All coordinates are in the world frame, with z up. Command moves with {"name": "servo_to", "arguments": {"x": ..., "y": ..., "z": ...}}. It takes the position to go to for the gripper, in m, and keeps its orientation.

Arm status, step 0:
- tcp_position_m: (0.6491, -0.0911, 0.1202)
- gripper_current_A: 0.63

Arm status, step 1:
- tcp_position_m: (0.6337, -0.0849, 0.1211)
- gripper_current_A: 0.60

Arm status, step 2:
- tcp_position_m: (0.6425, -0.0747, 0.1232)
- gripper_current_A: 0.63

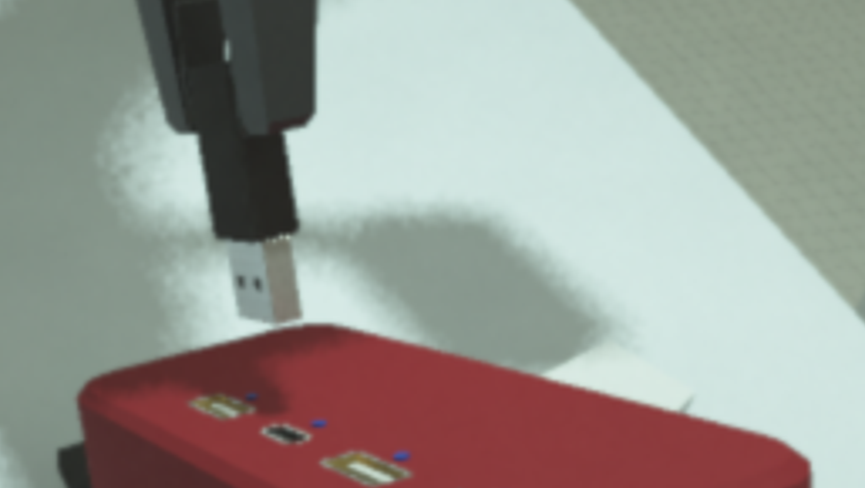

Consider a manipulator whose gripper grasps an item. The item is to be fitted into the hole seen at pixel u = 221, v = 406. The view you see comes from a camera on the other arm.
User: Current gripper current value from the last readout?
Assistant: 0.63 A

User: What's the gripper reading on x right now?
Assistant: 0.6425

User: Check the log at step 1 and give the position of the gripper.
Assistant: (0.6337, -0.0849, 0.1211)
